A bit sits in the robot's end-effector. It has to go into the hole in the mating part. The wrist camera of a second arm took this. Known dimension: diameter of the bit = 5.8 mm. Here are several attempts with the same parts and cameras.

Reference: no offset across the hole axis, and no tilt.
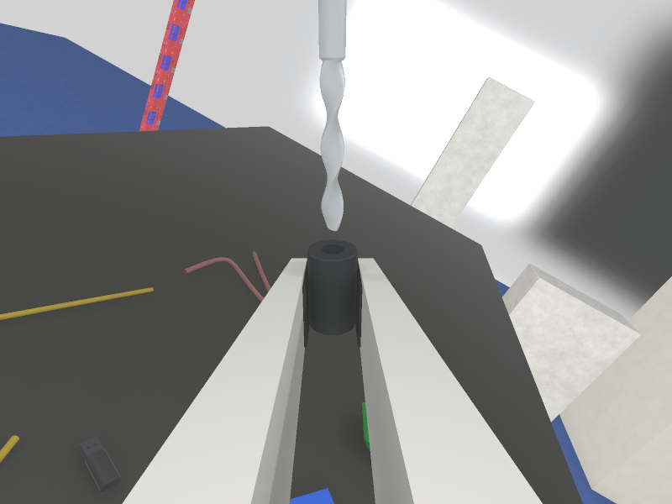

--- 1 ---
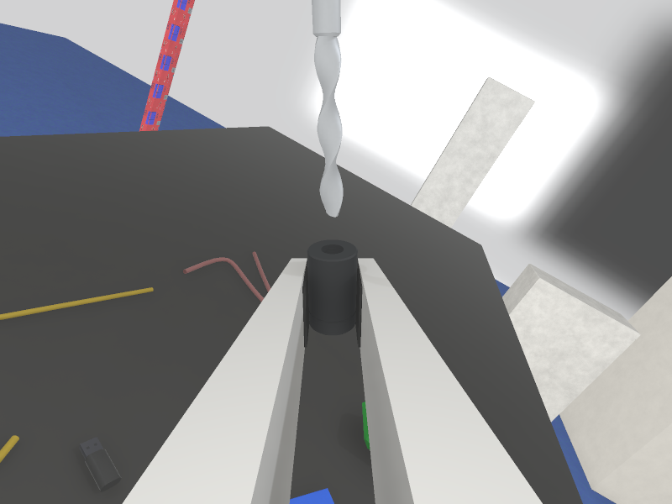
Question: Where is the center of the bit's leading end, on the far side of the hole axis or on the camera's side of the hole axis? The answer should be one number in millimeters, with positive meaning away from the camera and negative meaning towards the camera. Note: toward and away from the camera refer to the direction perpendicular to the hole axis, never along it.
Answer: -2

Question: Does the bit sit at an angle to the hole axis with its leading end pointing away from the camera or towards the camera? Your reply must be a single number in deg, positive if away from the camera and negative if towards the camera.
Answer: 1.4

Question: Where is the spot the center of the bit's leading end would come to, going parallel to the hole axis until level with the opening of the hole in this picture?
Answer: [332, 251]

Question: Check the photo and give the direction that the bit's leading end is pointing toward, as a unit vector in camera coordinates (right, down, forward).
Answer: [0.03, 0.89, 0.46]

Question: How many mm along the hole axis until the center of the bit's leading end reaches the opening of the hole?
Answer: 11 mm

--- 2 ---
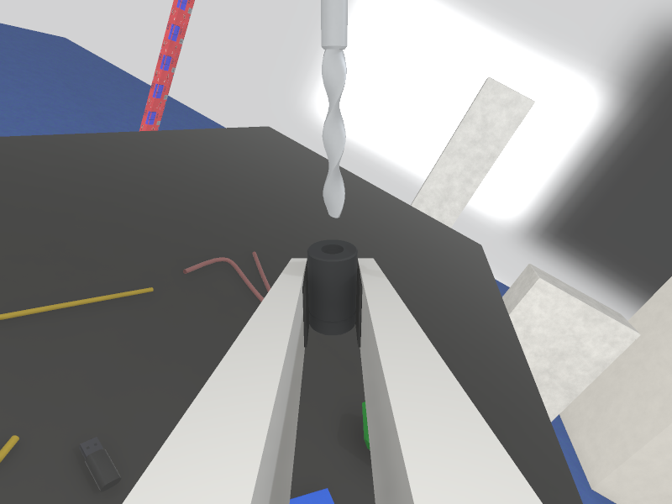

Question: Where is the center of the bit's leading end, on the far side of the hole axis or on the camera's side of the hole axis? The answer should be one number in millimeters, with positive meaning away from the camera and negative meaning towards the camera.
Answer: 3

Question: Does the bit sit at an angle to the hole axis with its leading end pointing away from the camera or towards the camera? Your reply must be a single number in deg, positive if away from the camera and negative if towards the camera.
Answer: 0.0

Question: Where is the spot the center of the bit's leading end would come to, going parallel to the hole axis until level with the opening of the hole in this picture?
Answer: [333, 244]

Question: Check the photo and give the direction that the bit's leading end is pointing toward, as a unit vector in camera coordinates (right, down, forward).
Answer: [0.00, 0.90, 0.43]

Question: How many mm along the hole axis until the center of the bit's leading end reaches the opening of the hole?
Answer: 9 mm

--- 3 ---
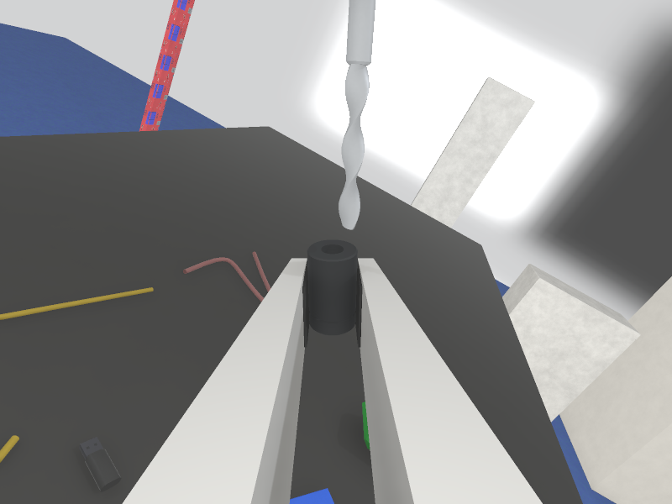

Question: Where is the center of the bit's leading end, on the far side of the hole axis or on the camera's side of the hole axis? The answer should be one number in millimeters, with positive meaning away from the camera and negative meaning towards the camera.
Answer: 2

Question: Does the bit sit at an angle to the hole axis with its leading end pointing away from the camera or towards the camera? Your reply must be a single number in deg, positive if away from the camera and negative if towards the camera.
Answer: -2.4

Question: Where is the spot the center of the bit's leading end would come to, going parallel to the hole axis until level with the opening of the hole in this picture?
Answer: [347, 245]

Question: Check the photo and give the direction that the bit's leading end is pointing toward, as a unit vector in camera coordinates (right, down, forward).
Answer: [-0.05, 0.92, 0.40]

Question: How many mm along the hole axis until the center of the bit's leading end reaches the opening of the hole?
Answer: 6 mm

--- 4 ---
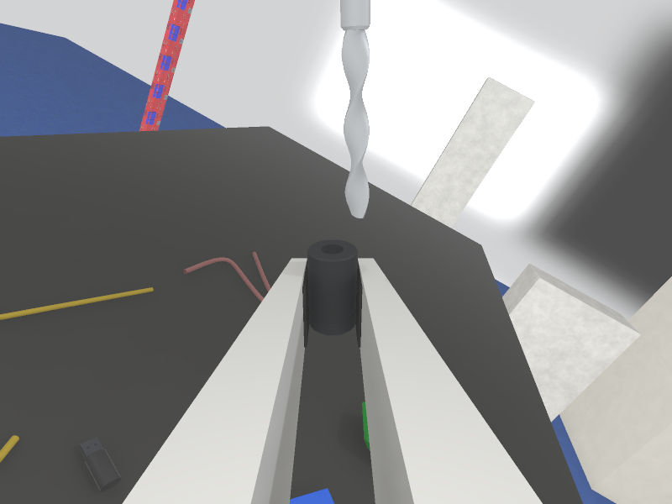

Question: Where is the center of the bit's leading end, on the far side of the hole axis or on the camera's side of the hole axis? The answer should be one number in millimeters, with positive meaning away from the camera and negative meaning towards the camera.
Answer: -5

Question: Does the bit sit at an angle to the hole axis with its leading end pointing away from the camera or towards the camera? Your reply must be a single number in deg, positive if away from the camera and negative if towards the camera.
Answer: 2.0

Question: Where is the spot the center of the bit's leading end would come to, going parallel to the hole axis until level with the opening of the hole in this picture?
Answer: [356, 257]

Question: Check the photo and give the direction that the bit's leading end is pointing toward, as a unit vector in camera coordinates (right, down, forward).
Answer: [0.04, 0.88, 0.46]

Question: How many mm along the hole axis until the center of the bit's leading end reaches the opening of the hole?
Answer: 12 mm

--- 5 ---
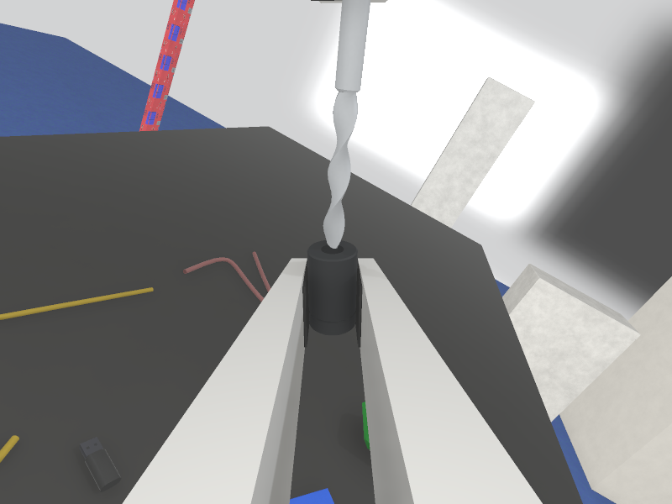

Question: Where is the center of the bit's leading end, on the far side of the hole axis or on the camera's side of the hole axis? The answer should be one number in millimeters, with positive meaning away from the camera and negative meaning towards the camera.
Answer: 3

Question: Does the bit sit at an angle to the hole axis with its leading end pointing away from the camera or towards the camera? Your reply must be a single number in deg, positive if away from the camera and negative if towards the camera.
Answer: 4.1

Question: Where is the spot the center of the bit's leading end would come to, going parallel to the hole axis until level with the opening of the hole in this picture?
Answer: [332, 245]

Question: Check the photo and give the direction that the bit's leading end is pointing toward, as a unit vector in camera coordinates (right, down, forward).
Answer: [-0.09, 0.86, 0.50]

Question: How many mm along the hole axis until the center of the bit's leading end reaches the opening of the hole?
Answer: 0 mm

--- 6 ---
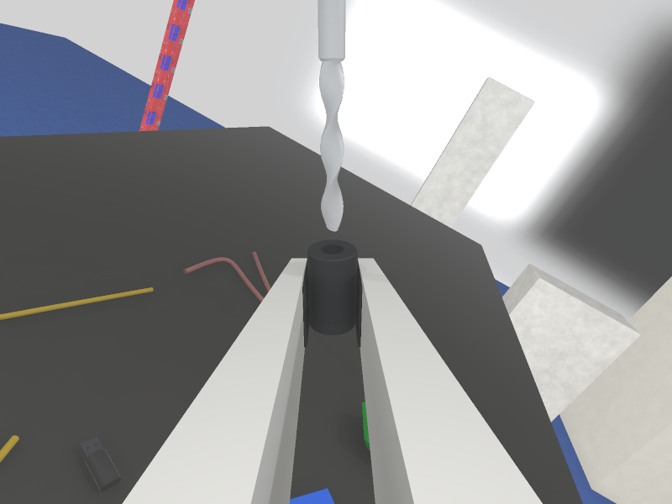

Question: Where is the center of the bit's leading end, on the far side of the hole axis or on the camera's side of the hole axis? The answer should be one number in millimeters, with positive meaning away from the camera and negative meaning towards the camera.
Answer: 0

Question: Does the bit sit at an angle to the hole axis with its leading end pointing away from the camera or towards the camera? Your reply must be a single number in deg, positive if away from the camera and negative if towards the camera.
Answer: 0.0

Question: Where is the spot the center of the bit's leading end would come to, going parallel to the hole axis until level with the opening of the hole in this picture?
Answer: [332, 249]

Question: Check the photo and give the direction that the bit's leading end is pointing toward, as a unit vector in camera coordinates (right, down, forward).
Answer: [0.00, 0.90, 0.43]

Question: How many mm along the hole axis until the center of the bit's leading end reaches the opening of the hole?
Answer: 6 mm

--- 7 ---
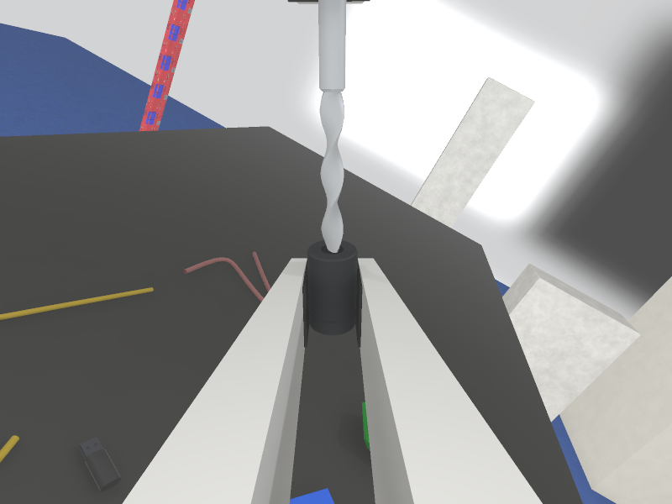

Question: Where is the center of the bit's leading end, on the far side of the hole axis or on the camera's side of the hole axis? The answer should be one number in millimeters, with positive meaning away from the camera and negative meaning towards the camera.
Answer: 0

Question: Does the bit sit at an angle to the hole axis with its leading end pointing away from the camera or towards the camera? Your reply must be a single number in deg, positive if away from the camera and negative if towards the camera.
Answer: 0.0

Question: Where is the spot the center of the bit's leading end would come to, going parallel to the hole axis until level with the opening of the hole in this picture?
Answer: [332, 249]

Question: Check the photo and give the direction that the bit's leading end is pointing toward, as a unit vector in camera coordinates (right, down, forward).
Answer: [0.00, 0.90, 0.43]

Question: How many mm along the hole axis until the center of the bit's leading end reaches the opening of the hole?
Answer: 0 mm
